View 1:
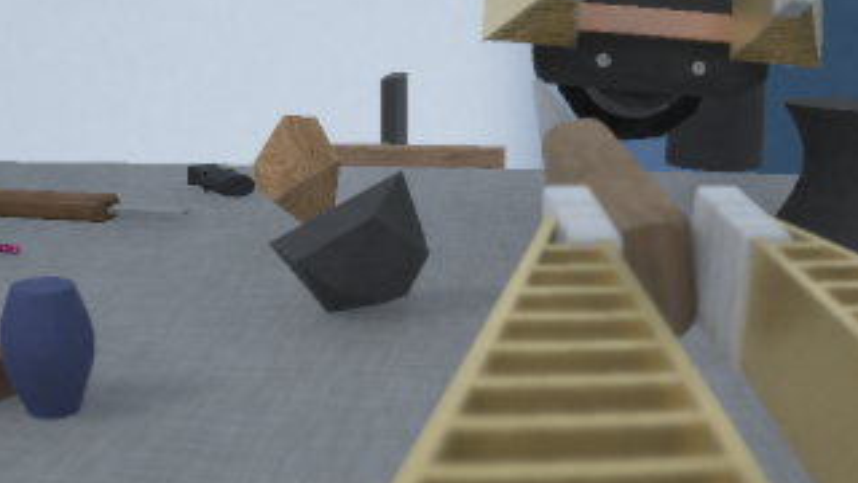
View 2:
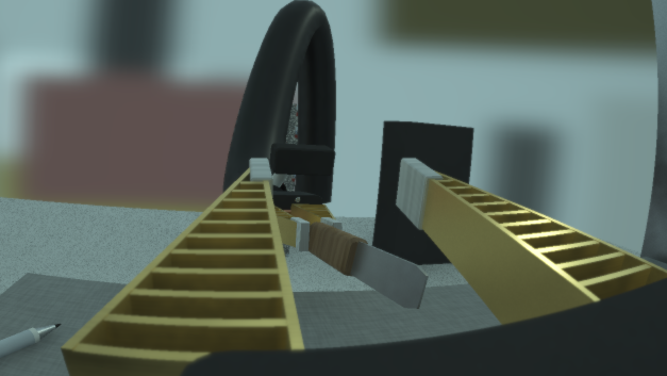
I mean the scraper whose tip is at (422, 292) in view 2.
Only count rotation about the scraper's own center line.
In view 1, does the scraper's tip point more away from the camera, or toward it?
away
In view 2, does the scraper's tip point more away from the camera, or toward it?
toward
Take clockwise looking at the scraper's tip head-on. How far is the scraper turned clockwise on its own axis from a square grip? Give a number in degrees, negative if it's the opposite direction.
11
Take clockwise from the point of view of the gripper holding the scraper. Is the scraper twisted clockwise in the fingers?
no
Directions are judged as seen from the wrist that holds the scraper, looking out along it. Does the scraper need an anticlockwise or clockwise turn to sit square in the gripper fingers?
clockwise
